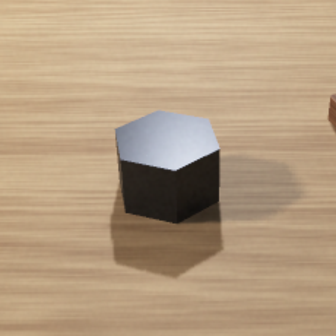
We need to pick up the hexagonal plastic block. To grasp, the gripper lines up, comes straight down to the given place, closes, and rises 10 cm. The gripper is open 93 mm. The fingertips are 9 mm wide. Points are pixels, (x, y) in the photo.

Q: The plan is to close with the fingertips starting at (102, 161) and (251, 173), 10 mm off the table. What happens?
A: It's held firmly, and lifts cleanly.
